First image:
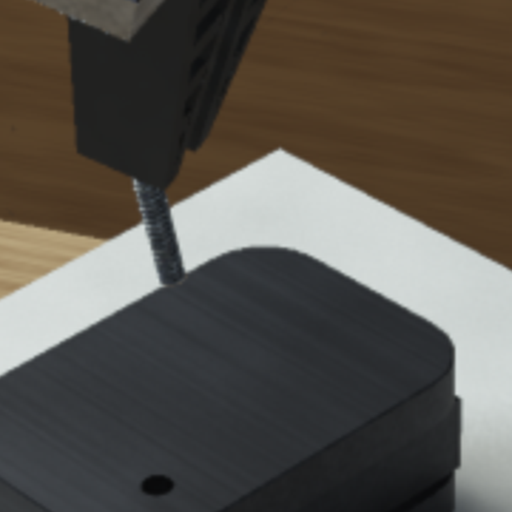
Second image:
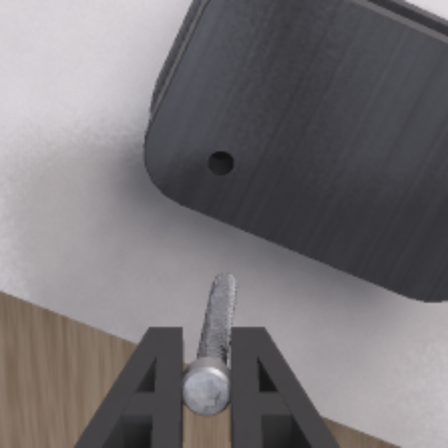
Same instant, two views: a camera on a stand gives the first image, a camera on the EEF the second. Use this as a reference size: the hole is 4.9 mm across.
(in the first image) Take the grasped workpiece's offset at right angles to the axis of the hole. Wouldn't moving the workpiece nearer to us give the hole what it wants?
No
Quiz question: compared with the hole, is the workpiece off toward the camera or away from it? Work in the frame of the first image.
Toward it
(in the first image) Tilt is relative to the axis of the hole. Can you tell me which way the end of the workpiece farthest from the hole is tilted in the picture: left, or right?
Left
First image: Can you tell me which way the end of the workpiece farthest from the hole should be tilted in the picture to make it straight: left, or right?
Right
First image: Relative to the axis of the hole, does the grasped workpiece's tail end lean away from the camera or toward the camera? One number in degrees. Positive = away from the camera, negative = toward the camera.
-1
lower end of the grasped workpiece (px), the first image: (172, 278)
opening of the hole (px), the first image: (157, 485)
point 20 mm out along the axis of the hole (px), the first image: (150, 372)
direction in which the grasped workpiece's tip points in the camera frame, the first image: [0.24, 0.76, 0.60]
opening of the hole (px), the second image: (220, 163)
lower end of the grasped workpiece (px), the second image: (224, 285)
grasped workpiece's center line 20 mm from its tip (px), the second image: (214, 344)
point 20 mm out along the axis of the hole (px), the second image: (222, 211)
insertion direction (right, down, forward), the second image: [0.00, -0.28, 0.96]
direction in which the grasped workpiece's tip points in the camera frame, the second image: [0.09, -0.15, 0.99]
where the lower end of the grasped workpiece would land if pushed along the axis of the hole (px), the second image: (222, 184)
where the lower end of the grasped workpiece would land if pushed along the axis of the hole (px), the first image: (184, 490)
